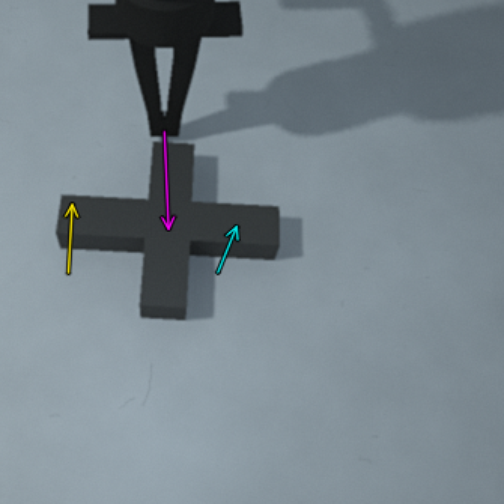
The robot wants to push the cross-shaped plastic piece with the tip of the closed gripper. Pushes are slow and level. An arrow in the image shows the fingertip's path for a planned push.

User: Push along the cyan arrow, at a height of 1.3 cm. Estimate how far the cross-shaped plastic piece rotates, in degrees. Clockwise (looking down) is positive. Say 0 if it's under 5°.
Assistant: -17
